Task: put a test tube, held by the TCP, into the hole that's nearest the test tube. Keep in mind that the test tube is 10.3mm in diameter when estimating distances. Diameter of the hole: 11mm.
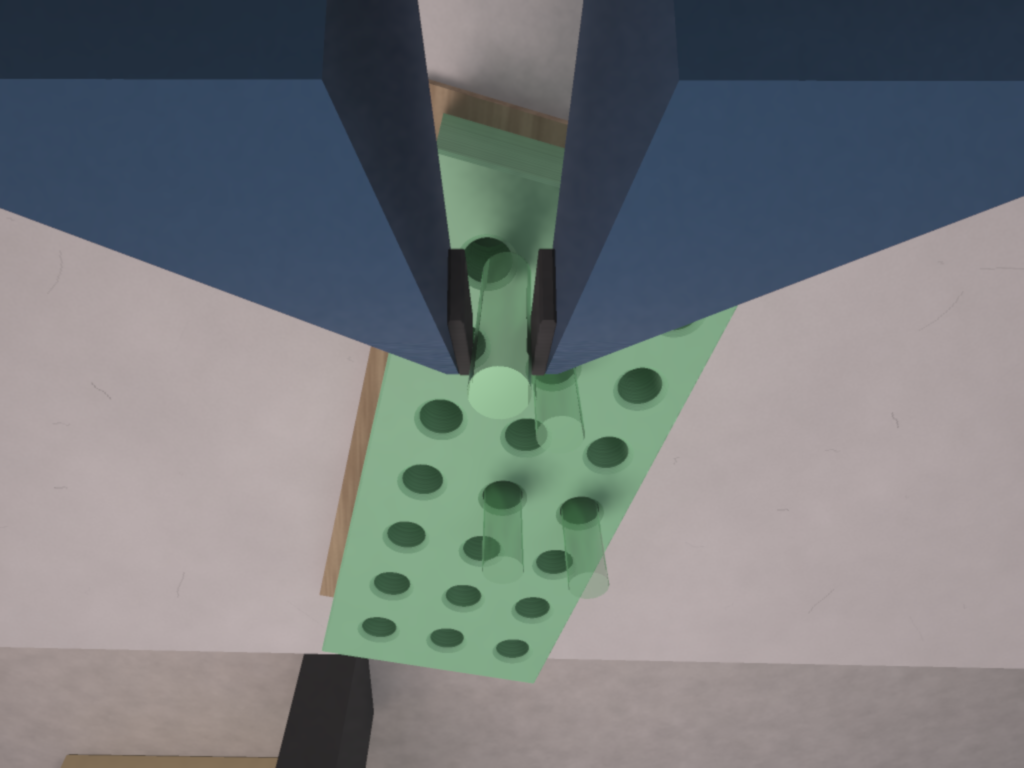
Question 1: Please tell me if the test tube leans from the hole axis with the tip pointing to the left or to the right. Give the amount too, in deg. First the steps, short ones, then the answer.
Tip at (507,272)
30 mm back along its center line: (502,346)
If it were straight, that would be at (508,350)
The difference has a component of 6.1 px to the left
At about 5.68 px/mm, that's 6.1 / 5.68 = 1.1 mm
Its tail end leans asin(1.1 / 30) = 2° that way, so its tip points to the right
=> 2° right
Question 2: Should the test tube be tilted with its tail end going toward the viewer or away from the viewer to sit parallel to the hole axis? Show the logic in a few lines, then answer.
Tip at (507,272)
30 mm back along its center line: (502,346)
If it were straight, that would be at (508,350)
The difference has a component of 4.2 px toward the viewer
At about 4.78 px/mm, that's 4.2 / 4.78 = 0.9 mm
Its tail end leans asin(0.9 / 30) = 2° that way, so its tip points away from the viewer
=> Away
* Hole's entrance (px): (487,263)
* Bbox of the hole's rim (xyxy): [461, 239, 512, 285]
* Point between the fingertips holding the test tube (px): (502,345)
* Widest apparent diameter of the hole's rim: 51 px
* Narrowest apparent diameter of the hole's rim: 46 px
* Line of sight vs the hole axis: 26°
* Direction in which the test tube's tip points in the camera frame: [0.02, -0.56, 0.83]
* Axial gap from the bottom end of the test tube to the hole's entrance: 3.7 mm
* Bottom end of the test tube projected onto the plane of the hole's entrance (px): (506,264)
